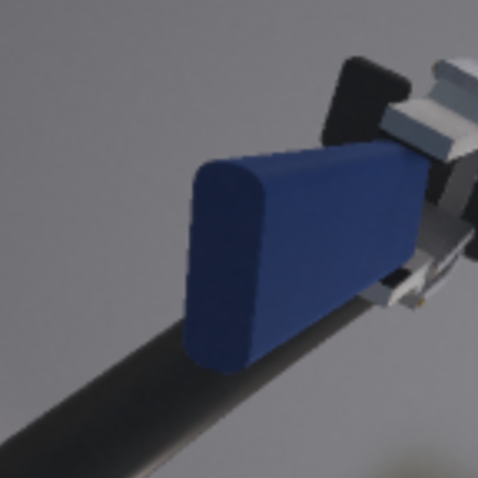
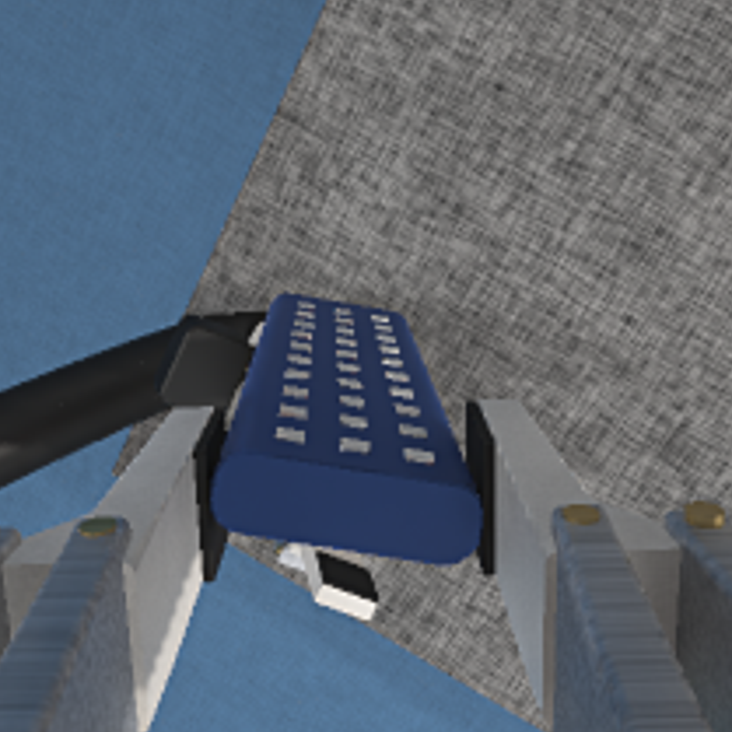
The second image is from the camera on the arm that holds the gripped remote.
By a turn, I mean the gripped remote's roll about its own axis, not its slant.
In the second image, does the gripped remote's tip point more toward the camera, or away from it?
Away
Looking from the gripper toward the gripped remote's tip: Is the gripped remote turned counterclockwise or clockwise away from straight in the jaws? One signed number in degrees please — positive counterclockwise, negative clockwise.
-12
